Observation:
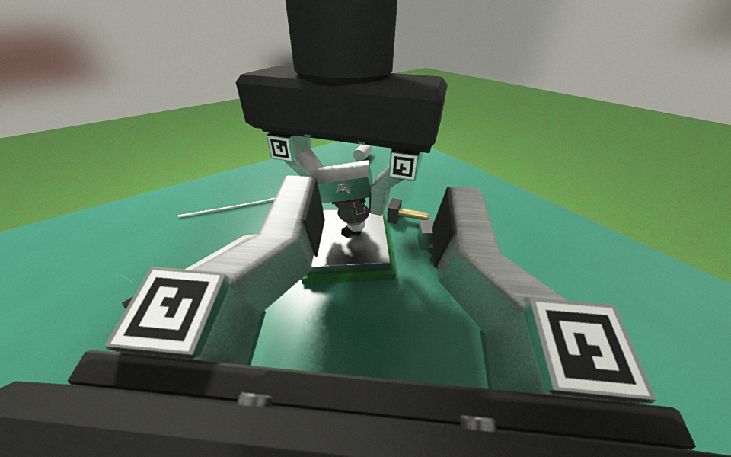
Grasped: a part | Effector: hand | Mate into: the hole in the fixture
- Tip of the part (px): (358, 228)
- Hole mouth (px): (350, 231)
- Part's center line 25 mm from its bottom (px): (351, 206)
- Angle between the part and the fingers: 15 deg
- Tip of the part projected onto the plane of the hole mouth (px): (358, 230)
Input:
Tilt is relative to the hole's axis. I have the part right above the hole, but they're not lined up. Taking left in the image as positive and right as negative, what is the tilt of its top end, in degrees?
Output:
10°
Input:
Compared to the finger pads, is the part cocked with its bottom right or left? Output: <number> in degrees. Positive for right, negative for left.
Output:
9
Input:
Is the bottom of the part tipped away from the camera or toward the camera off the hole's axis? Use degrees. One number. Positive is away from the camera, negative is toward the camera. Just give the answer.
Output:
6
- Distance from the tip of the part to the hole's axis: 6 mm
